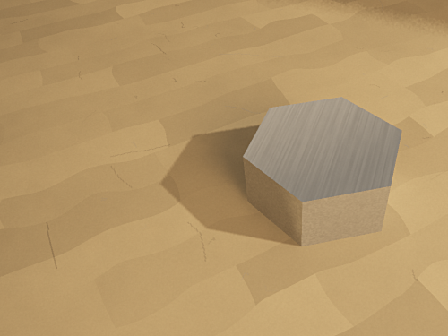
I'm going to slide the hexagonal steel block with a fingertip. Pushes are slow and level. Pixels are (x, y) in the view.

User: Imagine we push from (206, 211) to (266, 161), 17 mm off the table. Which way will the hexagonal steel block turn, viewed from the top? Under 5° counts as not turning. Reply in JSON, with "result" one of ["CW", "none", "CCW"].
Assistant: {"result": "CW"}
